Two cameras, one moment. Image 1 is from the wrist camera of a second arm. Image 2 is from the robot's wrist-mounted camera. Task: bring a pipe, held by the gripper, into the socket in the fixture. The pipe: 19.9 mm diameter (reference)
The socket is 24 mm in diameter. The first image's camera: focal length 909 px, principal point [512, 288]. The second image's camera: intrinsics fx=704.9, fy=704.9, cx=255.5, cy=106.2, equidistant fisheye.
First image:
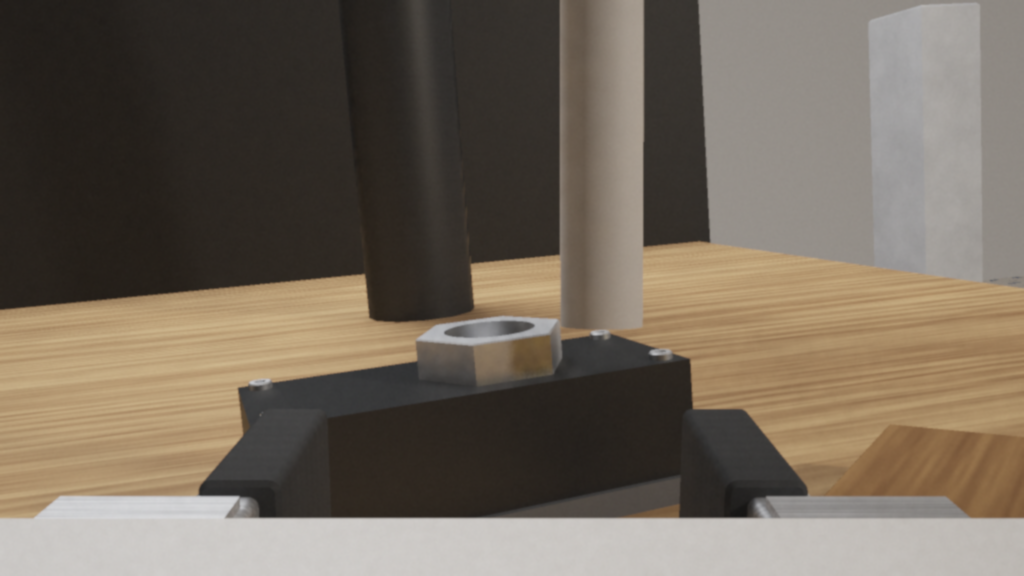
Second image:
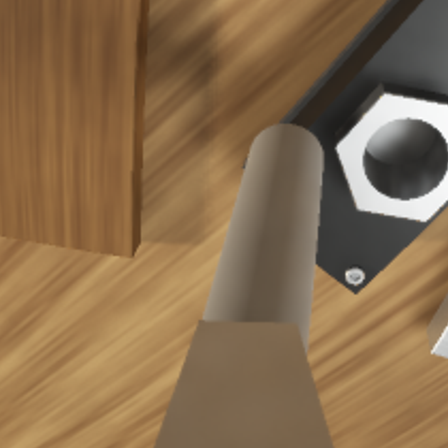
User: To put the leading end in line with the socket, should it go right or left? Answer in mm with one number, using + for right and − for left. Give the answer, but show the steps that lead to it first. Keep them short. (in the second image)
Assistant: Leading end at [286, 157], socket at [406, 159]
Gap along the axis ≈ 1.5 mm
Pushed straight in, it lands at [286, 155]
Its miss has a component of 119.7 px left
Scale that way ≈ 3.7 px/mm
Offset = 119.7 / 3.7 = 32.4 mm
So: 32.4

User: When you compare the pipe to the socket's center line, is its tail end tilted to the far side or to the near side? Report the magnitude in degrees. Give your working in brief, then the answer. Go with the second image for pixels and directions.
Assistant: If it were straight, the pipe would be seen about 21° from end-on
It's seen about 28° from end-on
Its tail end leans 28 - 21 = 7° to the far side, so its leading end points to the near side
So: Far side, 7 degrees

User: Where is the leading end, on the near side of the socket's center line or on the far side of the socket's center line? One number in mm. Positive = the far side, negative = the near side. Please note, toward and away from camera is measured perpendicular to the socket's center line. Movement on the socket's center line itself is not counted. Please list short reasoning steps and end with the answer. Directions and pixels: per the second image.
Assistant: The second image: leading end at [286, 157], socket at [406, 159]
The first image: leading end at [601, 326], socket at [489, 328]
Let g be the gap along the axis, d the offset away from the second image's camera, and s the offset to the right in the second image
s ≈ -32.4 mm
In the second image it looks -9.1 mm out along the axis: 0.38 g + 0.9 d + 0.21 s = -9.1
In the first image it looks -1.6 mm out along the axis: 0.99 g + 0.15 d + 0.08 s = -1.6
Solving: g = 1.5 mm, d = -3.2 mm
So: -3.2

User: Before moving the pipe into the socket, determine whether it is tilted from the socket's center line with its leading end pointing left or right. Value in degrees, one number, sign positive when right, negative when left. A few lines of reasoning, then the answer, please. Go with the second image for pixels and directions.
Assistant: Leading end at [286, 157]
50 mm back along its center line: [266, 267]
If it were straight, that would be at [271, 245]
The difference has a component of 7.0 px left
At about 4.84 px/mm, that's 7.0 / 4.84 = 1.4 mm
Its tail end leans asin(1.4 / 50) = 2° that way, so its leading end points right
So: 2
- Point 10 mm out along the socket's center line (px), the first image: [486, 291]
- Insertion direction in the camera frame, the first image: [0.08, 0.99, 0.13]
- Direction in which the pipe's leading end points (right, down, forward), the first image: [0.00, 1.00, 0.04]
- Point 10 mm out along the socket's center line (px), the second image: [410, 174]
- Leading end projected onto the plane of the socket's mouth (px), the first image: [601, 332]

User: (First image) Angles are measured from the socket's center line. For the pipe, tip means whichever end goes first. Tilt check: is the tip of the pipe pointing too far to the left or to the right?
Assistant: left

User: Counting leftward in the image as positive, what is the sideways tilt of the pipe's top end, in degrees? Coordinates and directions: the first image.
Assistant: -4°
